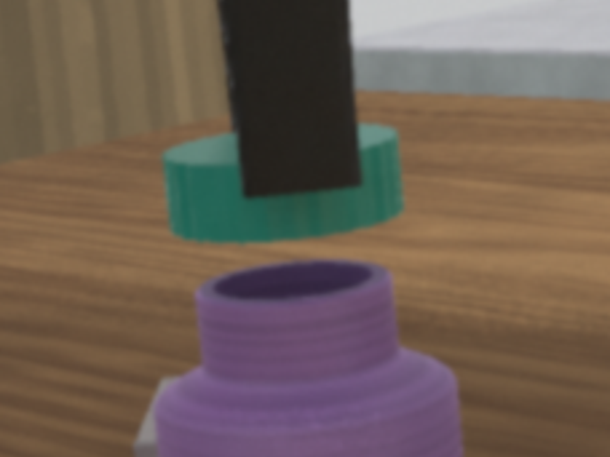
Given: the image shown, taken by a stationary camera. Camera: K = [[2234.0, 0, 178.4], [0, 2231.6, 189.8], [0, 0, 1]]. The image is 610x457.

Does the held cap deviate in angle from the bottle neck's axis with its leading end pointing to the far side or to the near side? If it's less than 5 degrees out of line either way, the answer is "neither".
neither

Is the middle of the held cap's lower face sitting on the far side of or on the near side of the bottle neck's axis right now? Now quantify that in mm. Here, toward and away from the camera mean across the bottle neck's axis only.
Unclear from this view: probably between 6.0 mm to the near side and 4.0 mm to the far side. A closer look or another angle would help.
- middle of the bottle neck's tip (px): (292, 280)
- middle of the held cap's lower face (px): (287, 219)
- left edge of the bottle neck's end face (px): (198, 289)
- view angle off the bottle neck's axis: 77.8 degrees
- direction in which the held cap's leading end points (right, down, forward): [0.10, 0.98, 0.16]
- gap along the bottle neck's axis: 11.1 mm
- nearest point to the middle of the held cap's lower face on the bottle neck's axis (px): (286, 218)
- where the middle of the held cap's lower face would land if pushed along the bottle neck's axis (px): (293, 280)
